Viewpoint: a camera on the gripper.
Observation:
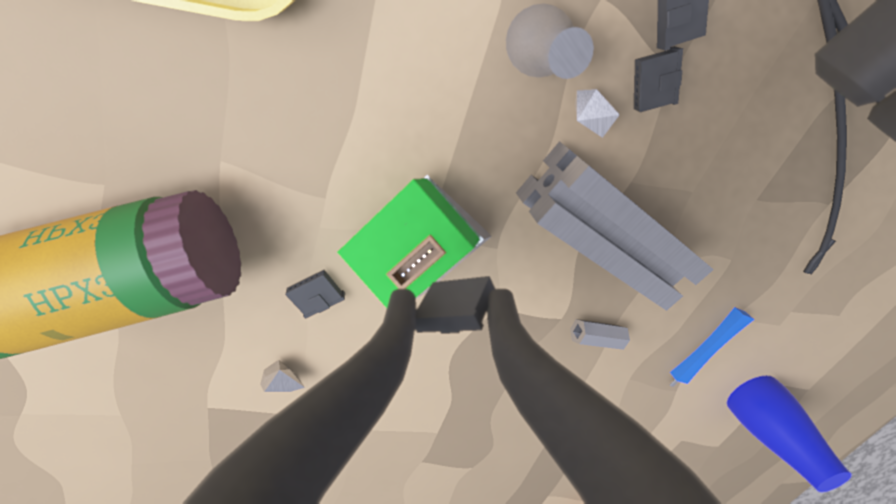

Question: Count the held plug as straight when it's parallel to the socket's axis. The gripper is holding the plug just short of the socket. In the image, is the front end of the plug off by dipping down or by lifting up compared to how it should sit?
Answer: up
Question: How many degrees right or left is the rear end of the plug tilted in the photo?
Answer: 11° left.
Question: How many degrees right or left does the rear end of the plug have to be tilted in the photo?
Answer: 11° right.
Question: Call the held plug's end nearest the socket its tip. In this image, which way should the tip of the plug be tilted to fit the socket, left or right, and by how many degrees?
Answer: Left, 11 degrees
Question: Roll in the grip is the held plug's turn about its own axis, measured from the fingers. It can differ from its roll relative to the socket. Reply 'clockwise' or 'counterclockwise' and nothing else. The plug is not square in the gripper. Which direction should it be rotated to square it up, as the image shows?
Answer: clockwise
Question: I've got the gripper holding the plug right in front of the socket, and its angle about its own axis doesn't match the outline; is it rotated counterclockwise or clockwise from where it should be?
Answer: It's rotated 25° clockwise from where it should be.
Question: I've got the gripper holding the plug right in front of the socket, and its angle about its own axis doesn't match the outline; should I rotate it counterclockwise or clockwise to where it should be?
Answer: Rotate it 25° counterclockwise.
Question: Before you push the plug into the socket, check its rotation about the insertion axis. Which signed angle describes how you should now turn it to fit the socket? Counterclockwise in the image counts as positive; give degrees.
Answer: +25°
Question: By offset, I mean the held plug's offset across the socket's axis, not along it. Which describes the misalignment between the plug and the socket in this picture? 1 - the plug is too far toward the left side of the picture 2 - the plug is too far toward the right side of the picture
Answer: 2
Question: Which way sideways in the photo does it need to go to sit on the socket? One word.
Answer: left
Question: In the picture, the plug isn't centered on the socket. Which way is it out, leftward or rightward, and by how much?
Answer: Rightward, 24.5 mm
